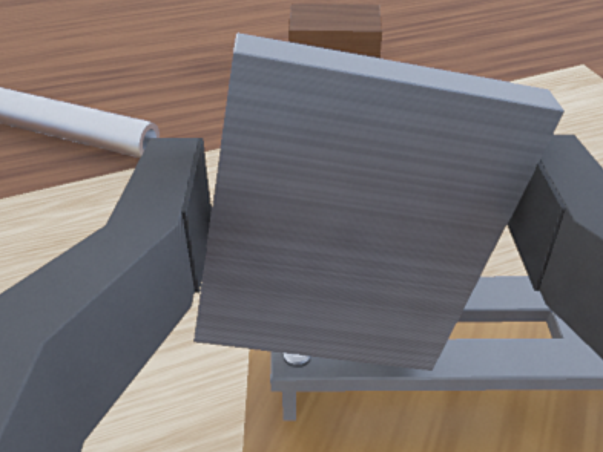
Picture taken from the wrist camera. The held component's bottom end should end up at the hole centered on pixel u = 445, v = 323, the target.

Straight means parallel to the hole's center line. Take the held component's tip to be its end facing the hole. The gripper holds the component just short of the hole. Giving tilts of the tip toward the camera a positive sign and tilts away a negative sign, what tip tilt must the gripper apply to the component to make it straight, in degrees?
-9°

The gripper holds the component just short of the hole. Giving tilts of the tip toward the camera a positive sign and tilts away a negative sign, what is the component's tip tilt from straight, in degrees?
+9°

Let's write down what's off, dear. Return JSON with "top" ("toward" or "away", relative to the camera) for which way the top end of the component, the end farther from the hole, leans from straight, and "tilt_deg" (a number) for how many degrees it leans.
{"top": "away", "tilt_deg": 9}

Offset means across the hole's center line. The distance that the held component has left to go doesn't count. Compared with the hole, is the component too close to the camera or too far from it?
Too close

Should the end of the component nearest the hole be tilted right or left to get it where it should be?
right

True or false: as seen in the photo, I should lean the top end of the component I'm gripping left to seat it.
True

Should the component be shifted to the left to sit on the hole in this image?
No

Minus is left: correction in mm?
25.6 mm

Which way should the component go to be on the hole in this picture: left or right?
right
